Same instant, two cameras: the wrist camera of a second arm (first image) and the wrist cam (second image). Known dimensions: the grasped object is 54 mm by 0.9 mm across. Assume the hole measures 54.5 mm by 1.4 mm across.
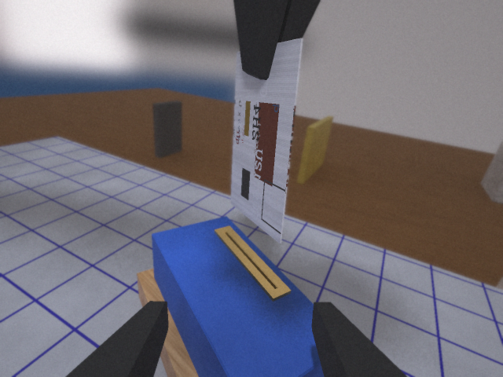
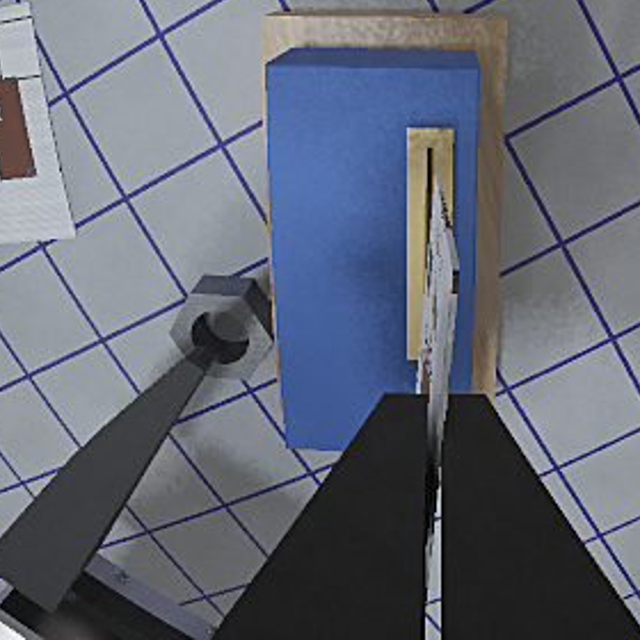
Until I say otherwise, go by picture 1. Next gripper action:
Tilt the grasped object's rear end 3° right and 7° to the near side, pivoting on its tip. Roll it 5° counterclockwise, as seen from its rear end. Then push it straight in.

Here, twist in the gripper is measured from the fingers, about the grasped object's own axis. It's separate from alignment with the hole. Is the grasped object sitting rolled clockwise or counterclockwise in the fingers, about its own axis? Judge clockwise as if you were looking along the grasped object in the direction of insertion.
clockwise

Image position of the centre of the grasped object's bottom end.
[252, 220]

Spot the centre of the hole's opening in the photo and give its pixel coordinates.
[247, 256]

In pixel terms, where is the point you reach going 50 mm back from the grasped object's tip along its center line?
[258, 127]

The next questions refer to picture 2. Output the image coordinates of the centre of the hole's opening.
[429, 250]

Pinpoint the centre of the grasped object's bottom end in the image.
[427, 287]

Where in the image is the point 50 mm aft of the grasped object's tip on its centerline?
[431, 367]

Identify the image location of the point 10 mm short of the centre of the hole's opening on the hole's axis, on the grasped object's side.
[428, 264]

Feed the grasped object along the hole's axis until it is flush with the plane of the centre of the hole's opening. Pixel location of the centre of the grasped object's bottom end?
[429, 250]

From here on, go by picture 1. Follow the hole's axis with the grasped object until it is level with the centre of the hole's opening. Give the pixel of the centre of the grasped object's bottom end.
[247, 256]
